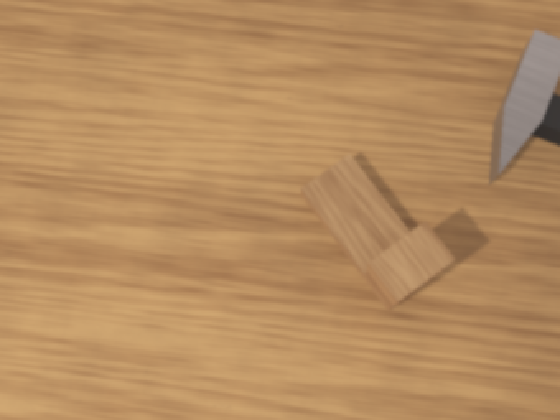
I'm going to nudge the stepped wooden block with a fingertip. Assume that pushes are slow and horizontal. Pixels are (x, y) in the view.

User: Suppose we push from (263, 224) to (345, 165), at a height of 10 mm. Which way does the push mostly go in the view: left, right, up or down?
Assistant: right

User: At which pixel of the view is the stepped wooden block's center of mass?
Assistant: (383, 246)

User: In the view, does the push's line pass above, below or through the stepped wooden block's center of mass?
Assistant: Above it

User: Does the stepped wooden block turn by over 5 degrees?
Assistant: Yes.
